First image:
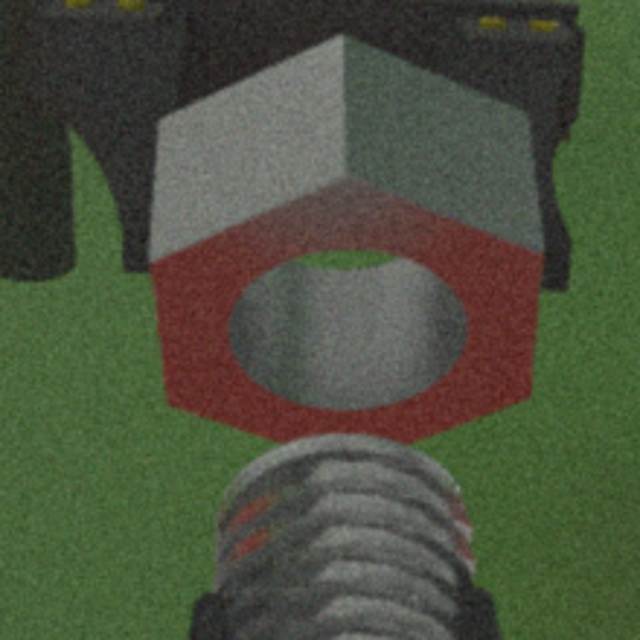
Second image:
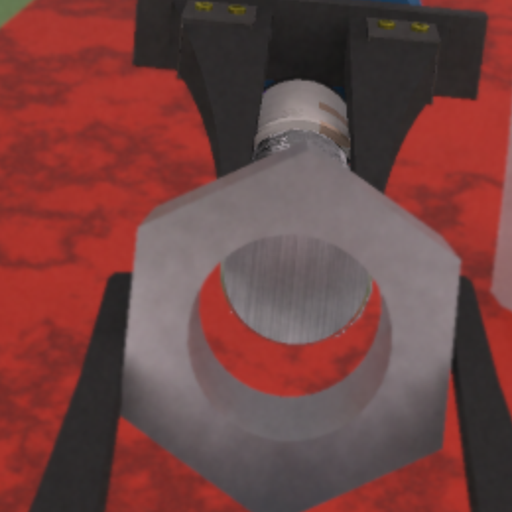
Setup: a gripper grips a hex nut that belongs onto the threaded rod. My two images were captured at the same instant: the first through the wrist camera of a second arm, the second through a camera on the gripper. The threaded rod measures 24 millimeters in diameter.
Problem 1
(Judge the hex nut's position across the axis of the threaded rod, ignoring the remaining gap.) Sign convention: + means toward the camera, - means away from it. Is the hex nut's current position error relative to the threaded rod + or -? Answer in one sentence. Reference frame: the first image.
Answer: The error is +.
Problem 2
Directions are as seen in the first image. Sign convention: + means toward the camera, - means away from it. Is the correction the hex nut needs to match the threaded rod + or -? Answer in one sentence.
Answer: The correction is -.
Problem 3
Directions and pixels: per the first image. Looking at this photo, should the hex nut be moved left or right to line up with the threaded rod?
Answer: It should be moved left.
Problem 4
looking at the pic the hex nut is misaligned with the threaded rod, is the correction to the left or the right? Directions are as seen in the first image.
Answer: to the left
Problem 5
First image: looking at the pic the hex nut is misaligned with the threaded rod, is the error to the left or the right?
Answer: to the right
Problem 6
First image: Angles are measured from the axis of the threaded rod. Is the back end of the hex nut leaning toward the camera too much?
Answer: Yes
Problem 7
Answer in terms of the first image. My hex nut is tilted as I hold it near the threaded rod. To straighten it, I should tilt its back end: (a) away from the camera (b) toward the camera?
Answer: a
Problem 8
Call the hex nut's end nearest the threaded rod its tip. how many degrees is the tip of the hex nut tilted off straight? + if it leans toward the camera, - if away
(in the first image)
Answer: -5.8°
